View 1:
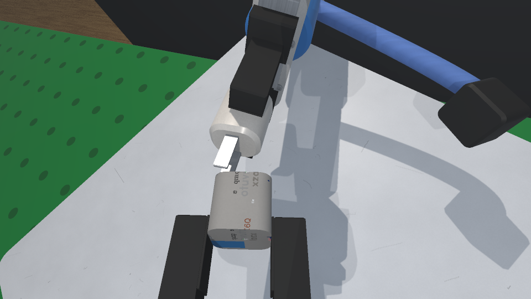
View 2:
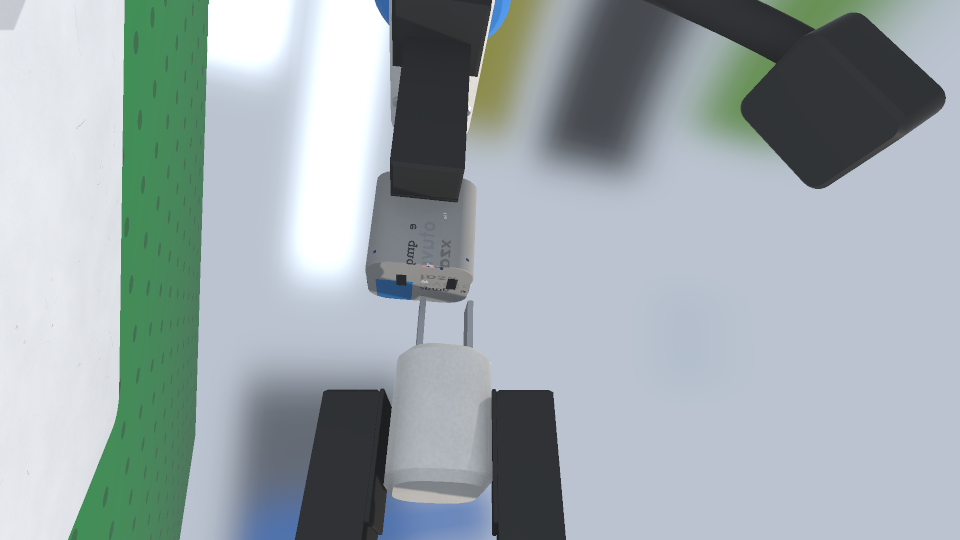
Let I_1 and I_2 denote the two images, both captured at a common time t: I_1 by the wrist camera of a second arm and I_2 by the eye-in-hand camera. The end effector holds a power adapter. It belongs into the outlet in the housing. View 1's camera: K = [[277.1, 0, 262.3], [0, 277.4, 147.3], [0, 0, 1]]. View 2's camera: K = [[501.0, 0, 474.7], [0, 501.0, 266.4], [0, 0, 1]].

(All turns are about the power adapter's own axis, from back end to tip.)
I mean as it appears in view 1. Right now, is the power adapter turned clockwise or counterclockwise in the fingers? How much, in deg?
11° counterclockwise

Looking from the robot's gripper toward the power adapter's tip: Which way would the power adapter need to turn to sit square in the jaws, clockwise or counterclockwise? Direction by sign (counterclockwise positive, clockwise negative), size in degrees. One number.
11

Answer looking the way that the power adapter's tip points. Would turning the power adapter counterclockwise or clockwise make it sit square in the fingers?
counterclockwise

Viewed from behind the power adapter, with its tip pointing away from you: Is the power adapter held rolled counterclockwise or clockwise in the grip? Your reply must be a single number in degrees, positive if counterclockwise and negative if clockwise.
-11
